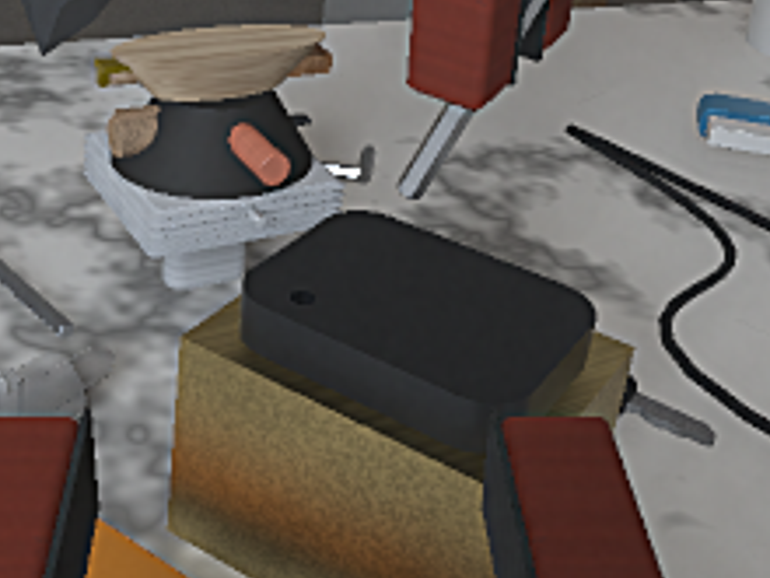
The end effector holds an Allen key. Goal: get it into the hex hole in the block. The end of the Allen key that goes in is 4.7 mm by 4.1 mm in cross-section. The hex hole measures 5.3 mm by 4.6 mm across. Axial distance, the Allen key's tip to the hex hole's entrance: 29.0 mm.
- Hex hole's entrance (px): (303, 297)
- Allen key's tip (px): (408, 191)
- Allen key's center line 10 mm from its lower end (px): (436, 145)
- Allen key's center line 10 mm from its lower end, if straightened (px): (416, 137)
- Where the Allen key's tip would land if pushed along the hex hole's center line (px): (386, 339)

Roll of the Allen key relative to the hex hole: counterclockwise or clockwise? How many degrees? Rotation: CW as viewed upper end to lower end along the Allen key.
Hard to tell from this view: probably between 19° clockwise and 37° counterclockwise. A closer look or another angle would help.

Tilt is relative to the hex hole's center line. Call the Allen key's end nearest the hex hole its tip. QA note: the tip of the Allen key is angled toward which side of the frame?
Left

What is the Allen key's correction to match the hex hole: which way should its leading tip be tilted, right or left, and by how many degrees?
Right, 20 degrees

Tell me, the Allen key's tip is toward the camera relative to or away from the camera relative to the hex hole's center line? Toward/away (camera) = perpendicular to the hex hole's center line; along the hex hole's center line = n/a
Toward

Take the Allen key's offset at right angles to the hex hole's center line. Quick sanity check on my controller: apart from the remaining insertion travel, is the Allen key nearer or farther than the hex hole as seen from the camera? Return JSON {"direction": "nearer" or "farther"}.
{"direction": "nearer"}

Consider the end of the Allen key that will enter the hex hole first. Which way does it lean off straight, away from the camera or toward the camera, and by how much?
Away from the camera, 6°

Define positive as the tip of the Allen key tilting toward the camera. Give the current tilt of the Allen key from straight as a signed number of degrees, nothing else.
-6
